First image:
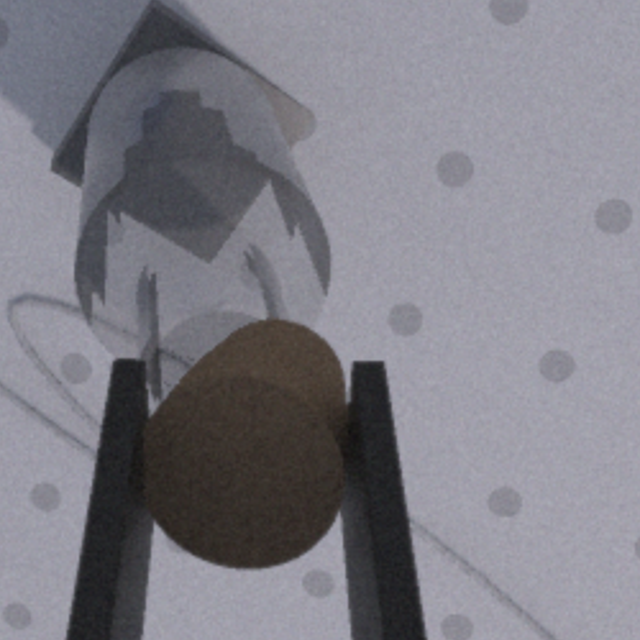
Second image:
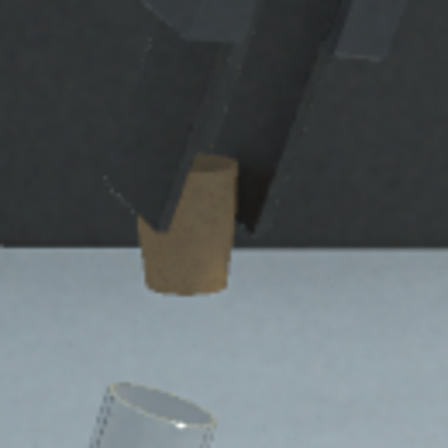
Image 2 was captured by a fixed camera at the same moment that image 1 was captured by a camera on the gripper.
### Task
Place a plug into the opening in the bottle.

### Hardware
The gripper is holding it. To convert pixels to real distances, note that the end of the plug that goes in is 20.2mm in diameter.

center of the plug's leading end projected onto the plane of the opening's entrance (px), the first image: (257, 306)
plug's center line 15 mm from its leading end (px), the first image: (256, 432)
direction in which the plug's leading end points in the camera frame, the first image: [0.15, -0.30, 0.94]
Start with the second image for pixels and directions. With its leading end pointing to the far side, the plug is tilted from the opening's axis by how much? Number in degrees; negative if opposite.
3
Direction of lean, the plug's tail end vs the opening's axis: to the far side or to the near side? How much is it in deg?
3° to the near side
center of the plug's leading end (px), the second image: (186, 285)
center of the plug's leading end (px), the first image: (276, 384)
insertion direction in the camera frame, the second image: [-0.30, 0.95, 0.04]
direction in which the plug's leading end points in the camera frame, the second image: [0.01, 1.00, 0.07]
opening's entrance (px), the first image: (220, 375)
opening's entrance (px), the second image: (162, 404)
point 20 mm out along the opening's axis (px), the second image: (192, 311)
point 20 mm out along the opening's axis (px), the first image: (233, 450)
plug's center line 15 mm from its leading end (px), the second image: (186, 214)
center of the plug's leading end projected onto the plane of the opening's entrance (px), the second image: (154, 387)
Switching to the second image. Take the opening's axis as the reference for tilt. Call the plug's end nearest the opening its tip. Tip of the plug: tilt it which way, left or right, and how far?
17° to the left
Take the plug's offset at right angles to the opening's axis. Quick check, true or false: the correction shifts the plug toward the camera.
True
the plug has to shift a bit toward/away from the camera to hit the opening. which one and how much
toward, 11.7 mm
